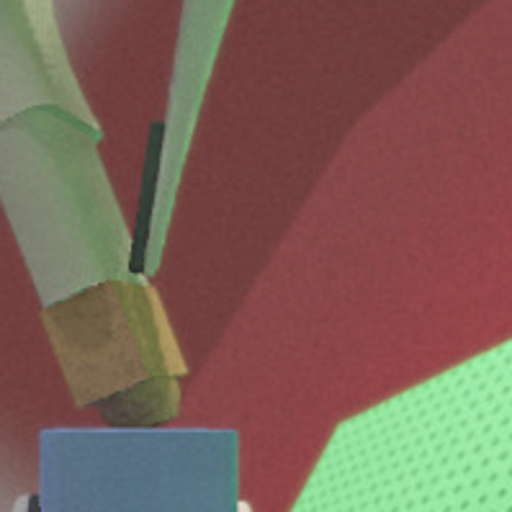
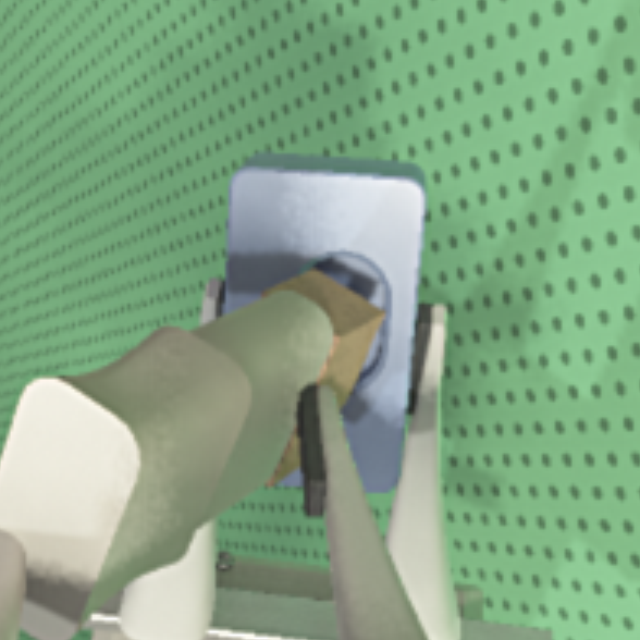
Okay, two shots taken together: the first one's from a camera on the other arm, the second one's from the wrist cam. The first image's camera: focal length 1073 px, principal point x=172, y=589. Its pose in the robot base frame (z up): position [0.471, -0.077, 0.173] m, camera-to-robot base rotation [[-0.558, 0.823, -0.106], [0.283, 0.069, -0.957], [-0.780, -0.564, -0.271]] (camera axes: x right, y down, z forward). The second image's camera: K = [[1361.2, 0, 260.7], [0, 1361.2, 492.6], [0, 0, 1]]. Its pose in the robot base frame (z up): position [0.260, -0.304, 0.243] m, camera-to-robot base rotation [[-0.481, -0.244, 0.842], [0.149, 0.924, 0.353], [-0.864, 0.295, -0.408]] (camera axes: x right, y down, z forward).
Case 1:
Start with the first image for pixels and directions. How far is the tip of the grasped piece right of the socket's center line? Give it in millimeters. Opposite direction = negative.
0.1
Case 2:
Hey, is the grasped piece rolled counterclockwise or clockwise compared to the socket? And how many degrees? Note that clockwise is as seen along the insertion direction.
clockwise, 21 deg
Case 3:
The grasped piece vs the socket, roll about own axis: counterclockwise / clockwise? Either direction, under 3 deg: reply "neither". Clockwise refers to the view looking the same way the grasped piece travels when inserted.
clockwise
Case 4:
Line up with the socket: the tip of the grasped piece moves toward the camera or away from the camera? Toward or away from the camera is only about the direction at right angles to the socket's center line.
away
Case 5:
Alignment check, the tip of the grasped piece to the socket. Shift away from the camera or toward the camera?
away
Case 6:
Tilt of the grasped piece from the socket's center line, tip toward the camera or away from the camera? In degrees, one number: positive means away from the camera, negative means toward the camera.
3
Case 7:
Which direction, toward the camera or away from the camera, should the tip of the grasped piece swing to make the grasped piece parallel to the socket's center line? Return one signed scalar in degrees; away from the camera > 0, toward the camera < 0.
-3
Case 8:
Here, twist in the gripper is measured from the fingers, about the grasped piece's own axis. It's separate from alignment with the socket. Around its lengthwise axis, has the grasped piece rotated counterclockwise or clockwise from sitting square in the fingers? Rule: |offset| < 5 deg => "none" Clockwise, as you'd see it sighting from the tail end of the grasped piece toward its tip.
clockwise
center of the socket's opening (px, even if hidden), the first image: x=150, y=440
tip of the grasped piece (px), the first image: x=150, y=426
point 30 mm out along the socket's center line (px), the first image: x=148, y=259
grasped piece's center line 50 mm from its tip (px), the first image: x=34, y=131
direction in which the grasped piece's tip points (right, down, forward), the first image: [0.37, 0.92, 0.12]
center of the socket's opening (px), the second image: x=339, y=324
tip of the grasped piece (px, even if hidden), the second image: x=335, y=353
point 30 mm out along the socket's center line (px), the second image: x=324, y=383
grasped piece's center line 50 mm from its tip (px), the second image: x=159, y=454
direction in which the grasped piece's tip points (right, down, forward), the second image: [0.47, -0.33, 0.82]
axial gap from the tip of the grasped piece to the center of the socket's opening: 2.0 mm
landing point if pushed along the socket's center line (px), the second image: x=336, y=349
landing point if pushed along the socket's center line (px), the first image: x=150, y=439
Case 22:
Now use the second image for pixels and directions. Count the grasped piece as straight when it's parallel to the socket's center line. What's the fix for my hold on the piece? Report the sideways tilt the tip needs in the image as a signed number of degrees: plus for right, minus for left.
-21°
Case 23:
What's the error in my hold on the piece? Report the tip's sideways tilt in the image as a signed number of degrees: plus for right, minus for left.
21°
